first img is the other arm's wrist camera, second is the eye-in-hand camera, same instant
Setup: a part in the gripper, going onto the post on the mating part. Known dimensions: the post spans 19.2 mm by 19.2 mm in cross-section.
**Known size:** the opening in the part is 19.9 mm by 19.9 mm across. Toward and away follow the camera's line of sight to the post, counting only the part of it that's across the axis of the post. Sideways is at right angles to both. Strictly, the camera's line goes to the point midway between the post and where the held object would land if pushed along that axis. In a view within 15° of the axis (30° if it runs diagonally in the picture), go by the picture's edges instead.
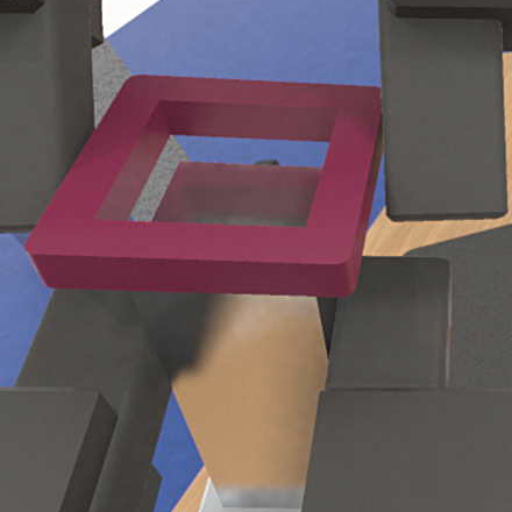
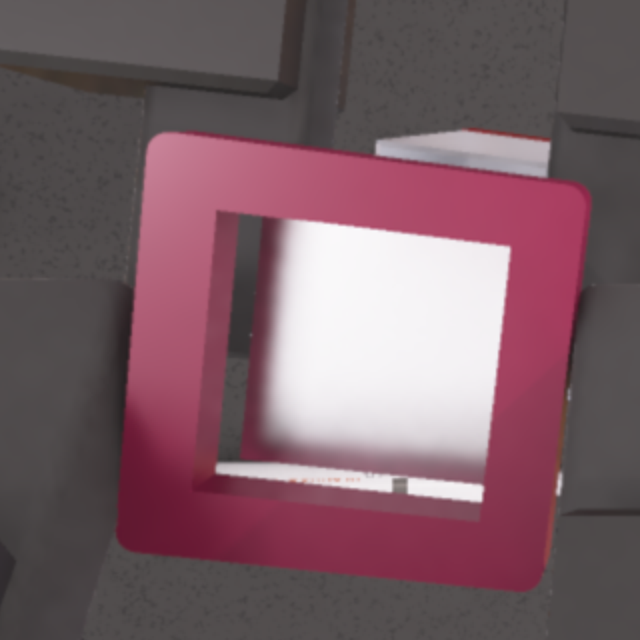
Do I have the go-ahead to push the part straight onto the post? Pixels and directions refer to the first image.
Yes. It's lined up and straight, so slide it straight on.
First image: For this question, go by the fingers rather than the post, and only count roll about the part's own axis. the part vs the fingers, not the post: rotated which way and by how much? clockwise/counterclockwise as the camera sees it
clockwise, 7°
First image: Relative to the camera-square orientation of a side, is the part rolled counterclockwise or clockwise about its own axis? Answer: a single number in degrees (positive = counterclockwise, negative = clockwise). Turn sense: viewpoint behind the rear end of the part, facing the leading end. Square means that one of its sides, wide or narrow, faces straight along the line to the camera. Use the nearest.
-23
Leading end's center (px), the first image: [236, 194]
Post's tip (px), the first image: [242, 218]
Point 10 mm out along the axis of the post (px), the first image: [223, 147]
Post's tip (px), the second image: [381, 350]
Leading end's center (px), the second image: [367, 356]
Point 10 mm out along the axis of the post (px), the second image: [347, 375]
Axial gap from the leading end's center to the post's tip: 3.7 mm
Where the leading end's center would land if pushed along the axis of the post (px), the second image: [379, 348]
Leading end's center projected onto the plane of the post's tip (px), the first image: [243, 219]
